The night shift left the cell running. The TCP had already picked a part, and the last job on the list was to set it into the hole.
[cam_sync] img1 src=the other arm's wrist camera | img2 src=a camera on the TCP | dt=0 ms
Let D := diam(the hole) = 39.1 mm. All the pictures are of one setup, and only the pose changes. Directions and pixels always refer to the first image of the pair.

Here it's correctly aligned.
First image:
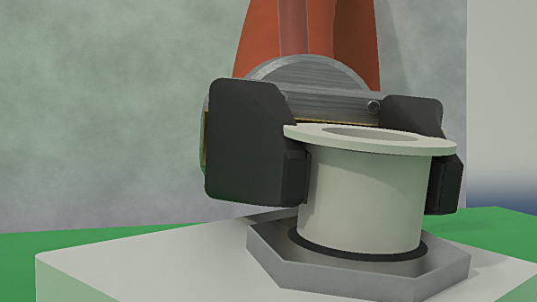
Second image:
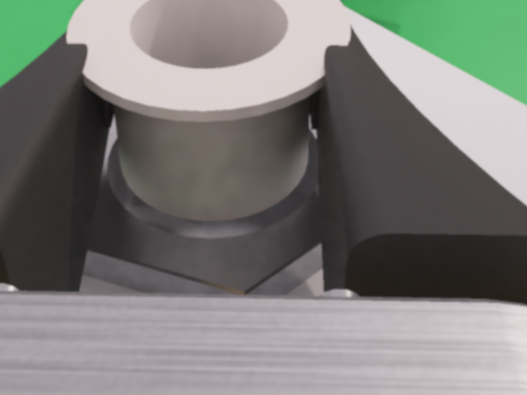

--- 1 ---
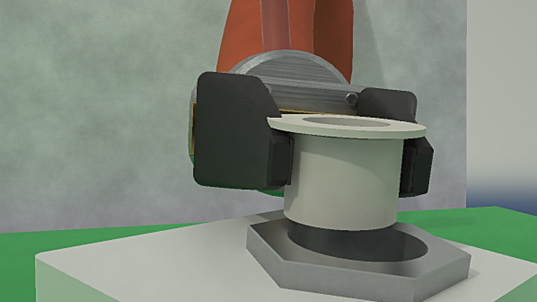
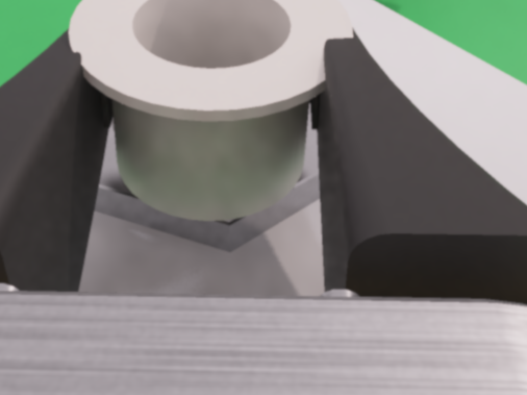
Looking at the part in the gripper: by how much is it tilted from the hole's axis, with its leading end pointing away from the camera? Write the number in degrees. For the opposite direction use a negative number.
1
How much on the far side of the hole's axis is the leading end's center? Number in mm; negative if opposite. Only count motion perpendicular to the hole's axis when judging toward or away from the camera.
15.0
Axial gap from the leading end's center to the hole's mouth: 2.8 mm

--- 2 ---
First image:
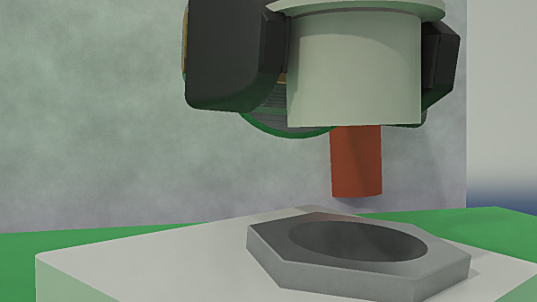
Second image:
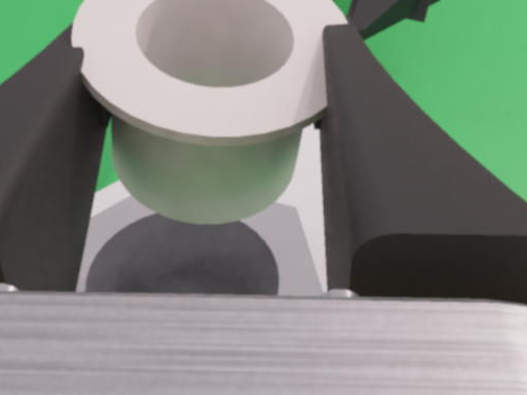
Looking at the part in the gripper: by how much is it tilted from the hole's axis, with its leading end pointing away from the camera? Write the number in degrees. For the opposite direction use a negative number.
-4
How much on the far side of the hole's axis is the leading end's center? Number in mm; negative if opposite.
-4.9
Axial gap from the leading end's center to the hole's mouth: 31.3 mm
